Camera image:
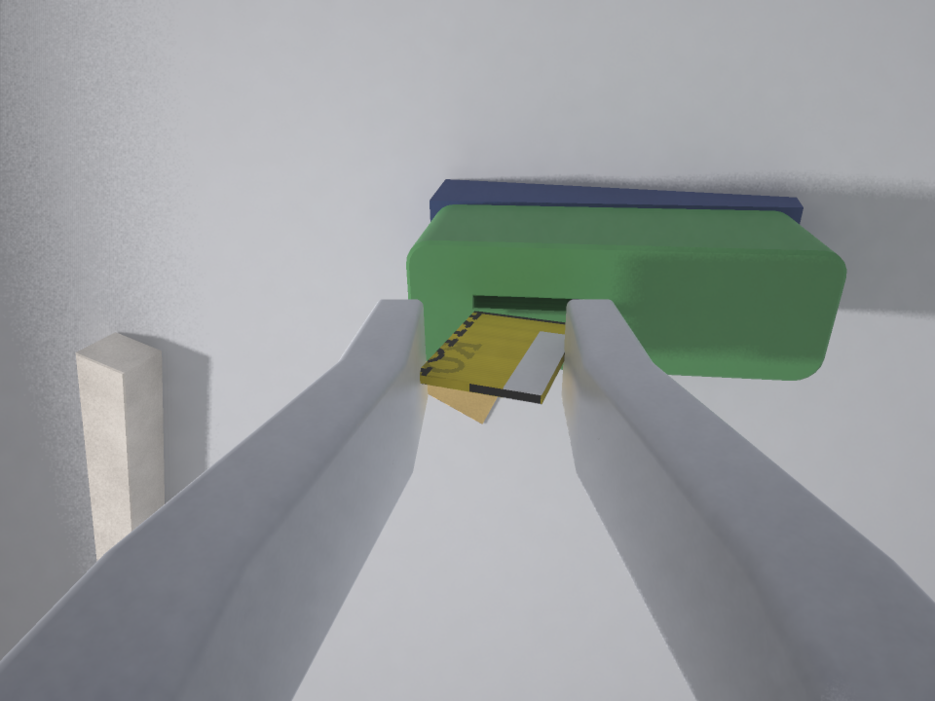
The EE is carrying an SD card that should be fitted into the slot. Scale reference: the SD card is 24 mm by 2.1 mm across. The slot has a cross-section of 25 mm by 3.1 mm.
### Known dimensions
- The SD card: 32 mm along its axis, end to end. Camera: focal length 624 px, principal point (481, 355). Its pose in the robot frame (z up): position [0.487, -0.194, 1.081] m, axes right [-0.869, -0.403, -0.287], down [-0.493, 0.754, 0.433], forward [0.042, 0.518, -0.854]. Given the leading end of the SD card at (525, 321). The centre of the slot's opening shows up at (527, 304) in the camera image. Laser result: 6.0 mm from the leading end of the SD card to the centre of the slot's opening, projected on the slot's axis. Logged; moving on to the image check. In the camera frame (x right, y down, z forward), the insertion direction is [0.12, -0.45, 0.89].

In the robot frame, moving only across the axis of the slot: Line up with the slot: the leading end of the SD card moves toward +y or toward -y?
-y
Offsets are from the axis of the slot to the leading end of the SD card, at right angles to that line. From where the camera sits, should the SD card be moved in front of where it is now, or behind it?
in front
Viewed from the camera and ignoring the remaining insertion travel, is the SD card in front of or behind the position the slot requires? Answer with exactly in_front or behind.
behind
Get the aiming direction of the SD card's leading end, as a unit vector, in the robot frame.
[-0.05, -0.02, -1.00]
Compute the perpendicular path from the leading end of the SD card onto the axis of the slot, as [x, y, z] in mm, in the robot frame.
[0.7, -1.5, 0.0]
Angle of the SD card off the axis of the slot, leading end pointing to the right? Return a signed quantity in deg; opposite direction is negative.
12.6
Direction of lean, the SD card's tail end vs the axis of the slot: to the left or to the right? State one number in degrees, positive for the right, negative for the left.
-12.6
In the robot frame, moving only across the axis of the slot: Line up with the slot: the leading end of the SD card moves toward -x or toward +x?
+x
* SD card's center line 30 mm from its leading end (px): (480, 383)
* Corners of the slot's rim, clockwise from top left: (473, 295), (582, 299), (581, 312), (473, 308)
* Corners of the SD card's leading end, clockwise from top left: (475, 310), (579, 323), (578, 332), (475, 318)
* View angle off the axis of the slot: 22.2°
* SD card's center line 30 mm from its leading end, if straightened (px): (516, 388)
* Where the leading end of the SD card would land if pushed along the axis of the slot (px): (527, 310)
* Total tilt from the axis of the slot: 12.7°
